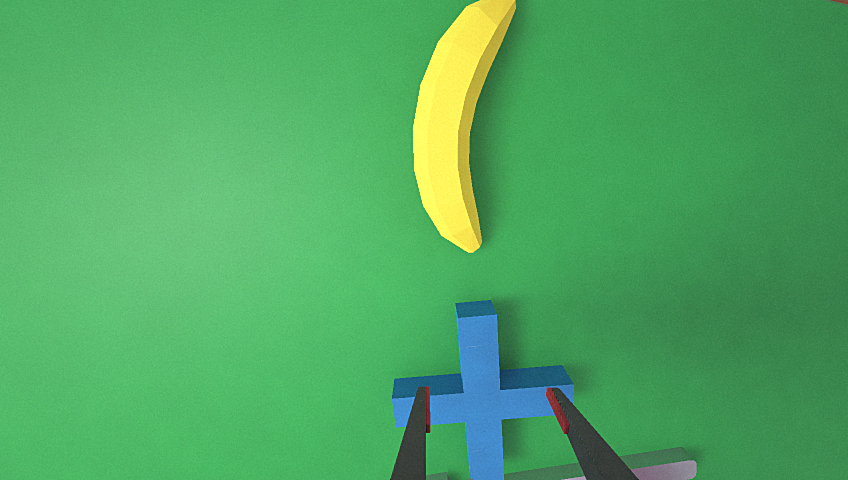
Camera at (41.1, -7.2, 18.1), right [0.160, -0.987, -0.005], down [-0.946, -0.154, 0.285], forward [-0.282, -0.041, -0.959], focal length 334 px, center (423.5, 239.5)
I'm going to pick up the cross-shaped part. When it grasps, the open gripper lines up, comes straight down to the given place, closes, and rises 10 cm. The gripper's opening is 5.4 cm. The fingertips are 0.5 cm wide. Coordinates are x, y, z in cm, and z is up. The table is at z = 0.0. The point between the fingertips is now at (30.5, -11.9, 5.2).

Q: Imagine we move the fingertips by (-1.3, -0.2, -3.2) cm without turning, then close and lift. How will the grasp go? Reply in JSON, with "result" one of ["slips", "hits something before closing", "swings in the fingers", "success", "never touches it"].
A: {"result": "never touches it"}

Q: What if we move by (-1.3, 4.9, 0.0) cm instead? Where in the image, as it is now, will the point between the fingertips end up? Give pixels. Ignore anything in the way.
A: (380, 399)

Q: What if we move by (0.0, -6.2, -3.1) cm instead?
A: (587, 366)
